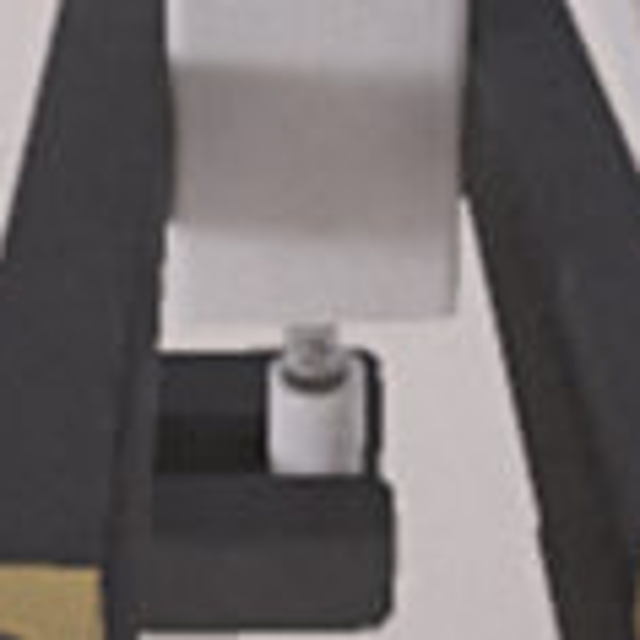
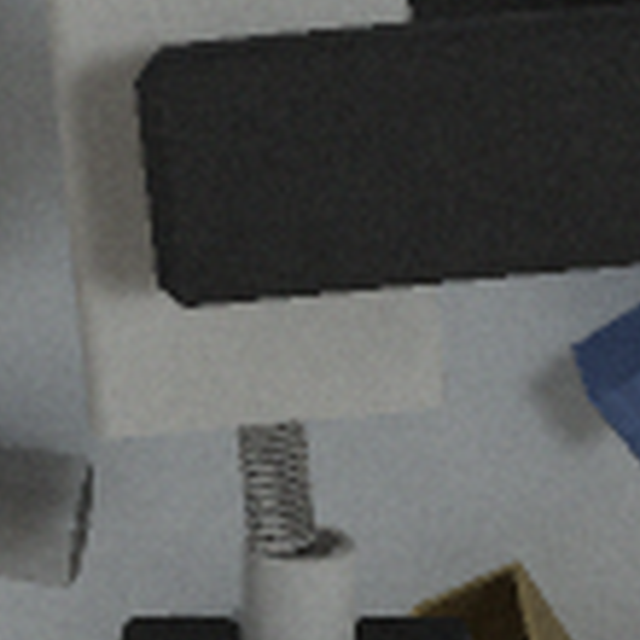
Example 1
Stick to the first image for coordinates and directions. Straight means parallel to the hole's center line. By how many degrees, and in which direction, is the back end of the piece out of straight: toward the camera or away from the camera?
6°, away from the camera
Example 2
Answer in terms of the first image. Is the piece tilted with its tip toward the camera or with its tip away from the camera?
It's tilted 6° with its tip toward the camera.
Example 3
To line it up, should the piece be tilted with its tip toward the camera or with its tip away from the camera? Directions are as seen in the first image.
Tilt it 6° with its tip away from the camera.
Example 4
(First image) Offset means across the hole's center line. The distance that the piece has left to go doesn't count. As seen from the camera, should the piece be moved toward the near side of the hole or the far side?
near
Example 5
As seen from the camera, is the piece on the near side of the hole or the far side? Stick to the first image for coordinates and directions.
far
